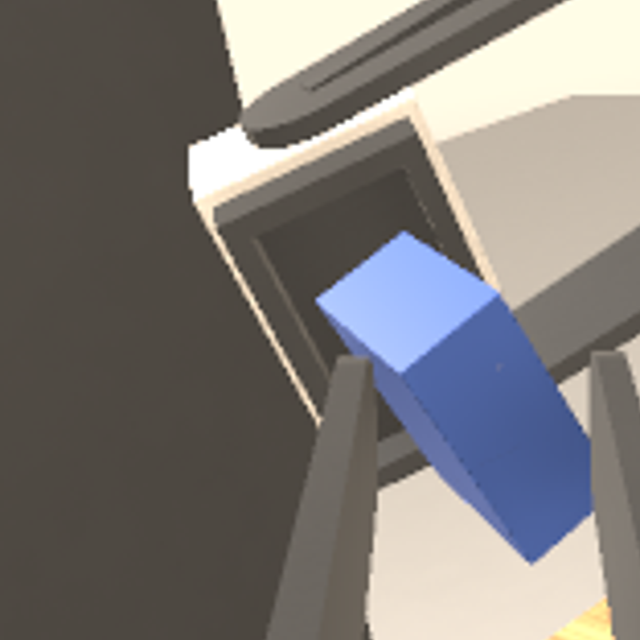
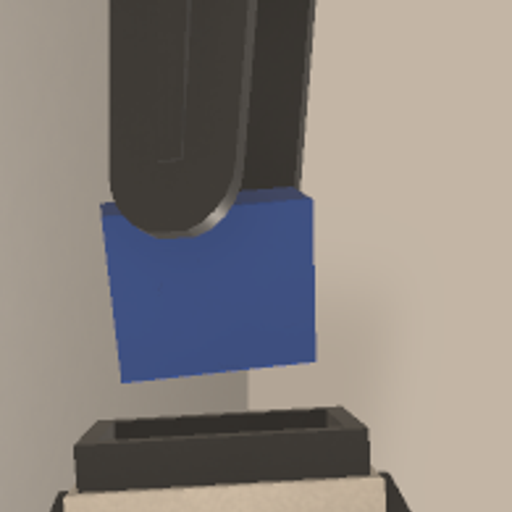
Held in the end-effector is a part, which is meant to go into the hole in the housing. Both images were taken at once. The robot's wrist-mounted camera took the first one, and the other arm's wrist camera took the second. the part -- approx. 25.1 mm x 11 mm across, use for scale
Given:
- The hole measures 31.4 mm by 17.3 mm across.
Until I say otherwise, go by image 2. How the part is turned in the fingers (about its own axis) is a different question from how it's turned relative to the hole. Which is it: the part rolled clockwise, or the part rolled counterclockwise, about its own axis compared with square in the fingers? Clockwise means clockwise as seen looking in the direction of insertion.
counterclockwise

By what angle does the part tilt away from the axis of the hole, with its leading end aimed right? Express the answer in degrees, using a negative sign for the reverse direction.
1

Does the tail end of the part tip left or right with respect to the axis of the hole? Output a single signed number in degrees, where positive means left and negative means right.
1

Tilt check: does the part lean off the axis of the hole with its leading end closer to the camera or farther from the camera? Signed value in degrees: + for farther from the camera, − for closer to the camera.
15

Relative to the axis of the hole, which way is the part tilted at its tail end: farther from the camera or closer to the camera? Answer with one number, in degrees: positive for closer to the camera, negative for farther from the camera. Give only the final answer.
15

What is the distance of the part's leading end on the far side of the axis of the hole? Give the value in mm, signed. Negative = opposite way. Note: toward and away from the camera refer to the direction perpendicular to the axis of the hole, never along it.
-1.9

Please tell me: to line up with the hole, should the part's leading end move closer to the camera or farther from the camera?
farther

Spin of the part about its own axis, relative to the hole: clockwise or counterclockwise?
counterclockwise

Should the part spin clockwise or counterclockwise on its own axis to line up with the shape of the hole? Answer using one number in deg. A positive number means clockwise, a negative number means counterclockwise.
7

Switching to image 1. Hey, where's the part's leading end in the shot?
x=421, y=357

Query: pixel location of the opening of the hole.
x=389, y=325

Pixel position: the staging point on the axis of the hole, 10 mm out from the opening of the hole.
x=405, y=368

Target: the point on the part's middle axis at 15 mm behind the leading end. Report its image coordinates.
x=488, y=412

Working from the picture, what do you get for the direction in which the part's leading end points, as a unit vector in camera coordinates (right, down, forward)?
[-0.47, -0.28, 0.84]

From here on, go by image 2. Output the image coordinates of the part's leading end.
x=214, y=359

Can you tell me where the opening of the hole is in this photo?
x=220, y=423

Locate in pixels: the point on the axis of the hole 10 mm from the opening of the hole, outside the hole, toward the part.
x=216, y=350

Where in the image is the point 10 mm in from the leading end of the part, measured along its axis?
x=209, y=285

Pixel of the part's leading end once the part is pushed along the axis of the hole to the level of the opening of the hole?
x=218, y=426

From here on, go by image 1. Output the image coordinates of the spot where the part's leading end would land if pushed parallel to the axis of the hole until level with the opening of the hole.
x=406, y=320
